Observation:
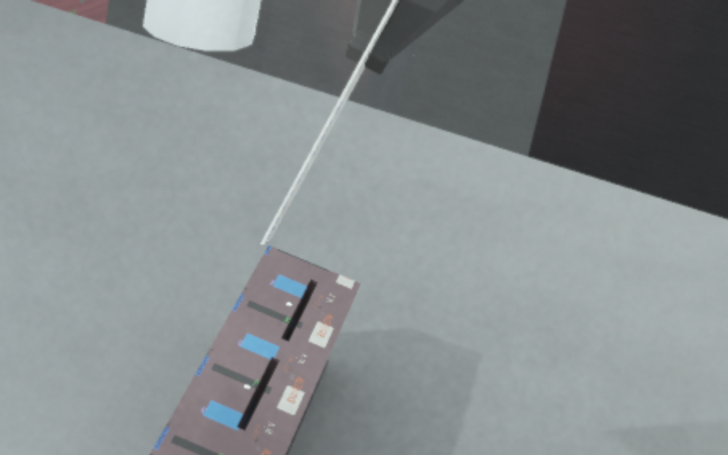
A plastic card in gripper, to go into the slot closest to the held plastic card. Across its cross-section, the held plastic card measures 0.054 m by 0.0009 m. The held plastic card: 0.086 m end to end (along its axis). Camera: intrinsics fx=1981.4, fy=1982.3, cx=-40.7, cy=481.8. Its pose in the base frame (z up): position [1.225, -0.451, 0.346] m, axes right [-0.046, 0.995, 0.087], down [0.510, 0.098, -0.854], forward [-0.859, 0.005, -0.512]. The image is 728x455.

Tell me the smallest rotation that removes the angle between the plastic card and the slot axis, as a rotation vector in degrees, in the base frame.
[11, 18, -4]
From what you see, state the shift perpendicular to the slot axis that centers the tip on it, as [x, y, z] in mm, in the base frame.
[7.1, 15.4, -3.3]
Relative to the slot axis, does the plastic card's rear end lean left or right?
right
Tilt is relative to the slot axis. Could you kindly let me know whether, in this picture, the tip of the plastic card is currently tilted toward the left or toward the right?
The tip is tilted toward the left.
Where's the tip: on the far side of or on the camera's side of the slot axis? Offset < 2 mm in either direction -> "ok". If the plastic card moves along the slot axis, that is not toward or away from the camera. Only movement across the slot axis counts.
far side
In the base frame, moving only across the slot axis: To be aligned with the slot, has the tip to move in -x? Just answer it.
no
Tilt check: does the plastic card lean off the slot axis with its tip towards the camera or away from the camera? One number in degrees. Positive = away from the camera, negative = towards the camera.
-20.2
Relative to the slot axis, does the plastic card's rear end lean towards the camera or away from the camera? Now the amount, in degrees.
away, 20.2°
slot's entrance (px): [258, 392]
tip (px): [266, 240]
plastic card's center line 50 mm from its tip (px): [342, 101]
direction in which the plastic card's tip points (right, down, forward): [-0.45, 0.86, 0.24]
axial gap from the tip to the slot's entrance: 51 mm
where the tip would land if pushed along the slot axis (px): [213, 369]
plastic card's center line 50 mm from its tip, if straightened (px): [322, 102]
